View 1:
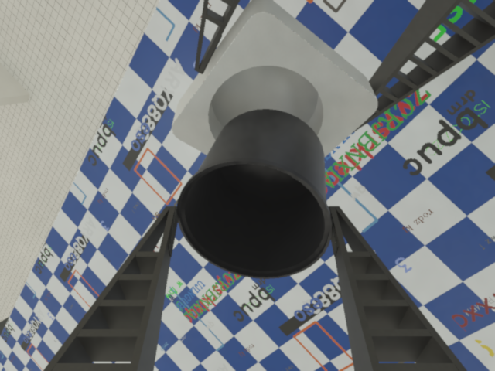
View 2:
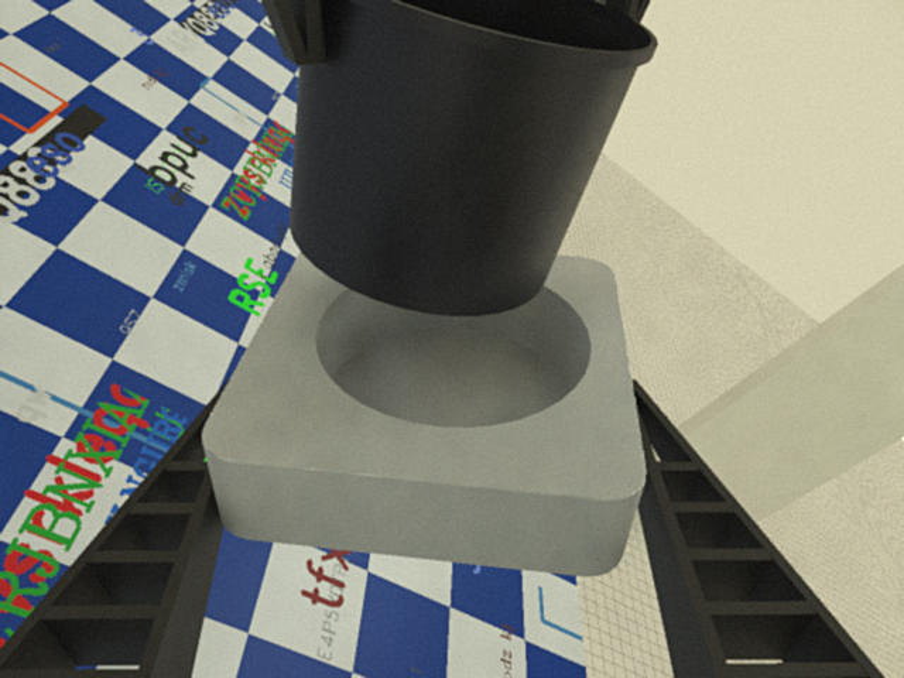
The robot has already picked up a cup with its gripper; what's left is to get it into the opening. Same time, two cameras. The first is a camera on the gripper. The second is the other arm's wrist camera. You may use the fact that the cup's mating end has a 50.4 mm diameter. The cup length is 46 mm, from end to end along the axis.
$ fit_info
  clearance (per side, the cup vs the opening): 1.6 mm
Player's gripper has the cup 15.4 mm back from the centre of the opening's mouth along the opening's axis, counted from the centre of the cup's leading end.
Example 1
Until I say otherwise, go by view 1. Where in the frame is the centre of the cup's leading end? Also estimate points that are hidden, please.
(268, 159)
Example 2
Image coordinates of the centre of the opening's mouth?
(265, 119)
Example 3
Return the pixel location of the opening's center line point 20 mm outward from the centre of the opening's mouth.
(267, 145)
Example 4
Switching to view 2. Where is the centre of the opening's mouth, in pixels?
(454, 332)
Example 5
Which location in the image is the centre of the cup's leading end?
(421, 238)
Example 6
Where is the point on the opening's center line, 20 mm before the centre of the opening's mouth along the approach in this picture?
(458, 242)
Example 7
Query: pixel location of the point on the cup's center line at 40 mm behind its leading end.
(473, 24)
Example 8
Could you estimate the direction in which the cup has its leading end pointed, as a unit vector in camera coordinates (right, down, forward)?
[-0.23, 0.78, 0.57]
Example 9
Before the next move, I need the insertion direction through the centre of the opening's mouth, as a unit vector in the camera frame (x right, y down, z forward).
[-0.04, 0.80, 0.60]
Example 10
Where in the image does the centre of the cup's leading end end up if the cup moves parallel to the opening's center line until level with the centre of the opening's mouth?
(420, 304)
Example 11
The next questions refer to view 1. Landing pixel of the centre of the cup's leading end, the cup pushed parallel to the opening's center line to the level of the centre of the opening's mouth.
(267, 139)
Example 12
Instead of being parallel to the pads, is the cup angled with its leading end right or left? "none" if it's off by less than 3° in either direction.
Right
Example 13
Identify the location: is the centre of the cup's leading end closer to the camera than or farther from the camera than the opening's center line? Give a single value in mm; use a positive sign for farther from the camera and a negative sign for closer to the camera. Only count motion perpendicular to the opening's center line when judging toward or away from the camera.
+11
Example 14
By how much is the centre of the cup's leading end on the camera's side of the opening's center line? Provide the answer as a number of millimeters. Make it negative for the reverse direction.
-11
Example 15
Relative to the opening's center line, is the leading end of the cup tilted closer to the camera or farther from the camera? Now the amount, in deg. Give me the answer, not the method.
Farther, 6.2°
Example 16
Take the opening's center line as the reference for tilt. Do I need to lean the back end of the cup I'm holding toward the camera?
No.
